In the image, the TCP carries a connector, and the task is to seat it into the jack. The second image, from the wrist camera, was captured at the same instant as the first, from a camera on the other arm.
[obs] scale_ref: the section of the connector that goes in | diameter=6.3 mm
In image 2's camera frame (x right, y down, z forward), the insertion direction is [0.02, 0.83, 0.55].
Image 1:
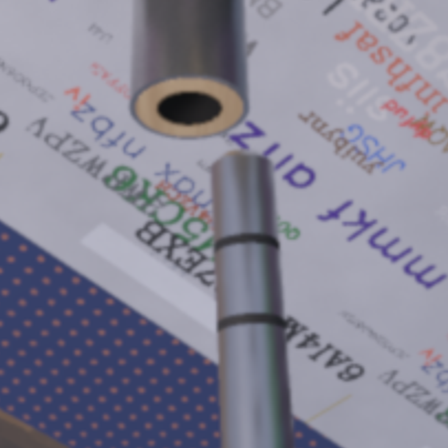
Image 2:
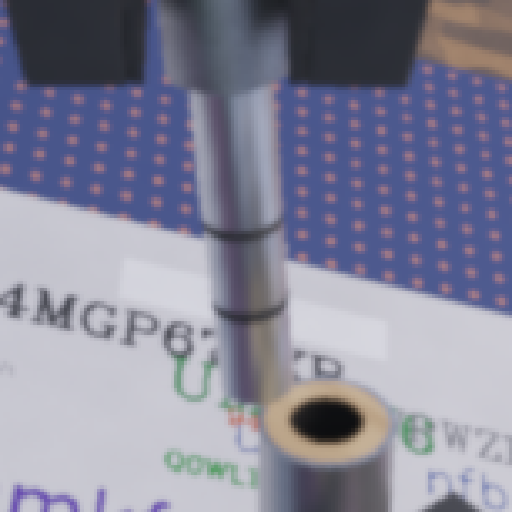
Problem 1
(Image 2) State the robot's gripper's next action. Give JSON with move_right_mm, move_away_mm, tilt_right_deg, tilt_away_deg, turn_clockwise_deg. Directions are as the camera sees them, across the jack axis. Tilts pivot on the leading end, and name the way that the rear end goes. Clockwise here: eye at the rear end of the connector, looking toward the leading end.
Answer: {"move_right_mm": 5.9, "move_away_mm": 1.1, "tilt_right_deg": 4, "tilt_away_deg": -3, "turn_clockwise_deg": 0}
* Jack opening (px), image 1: (189, 108)
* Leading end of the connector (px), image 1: (241, 158)
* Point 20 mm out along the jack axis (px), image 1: (190, 300)
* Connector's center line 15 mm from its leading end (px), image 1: (250, 306)
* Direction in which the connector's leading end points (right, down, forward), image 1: [-0.03, -0.88, 0.48]
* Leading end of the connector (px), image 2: (258, 391)
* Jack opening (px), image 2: (326, 420)
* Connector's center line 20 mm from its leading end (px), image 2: (239, 183)
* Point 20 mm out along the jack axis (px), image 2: (333, 225)
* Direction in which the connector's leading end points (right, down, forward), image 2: [0.09, 0.86, 0.51]
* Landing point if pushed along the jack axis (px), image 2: (257, 427)
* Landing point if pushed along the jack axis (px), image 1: (240, 124)
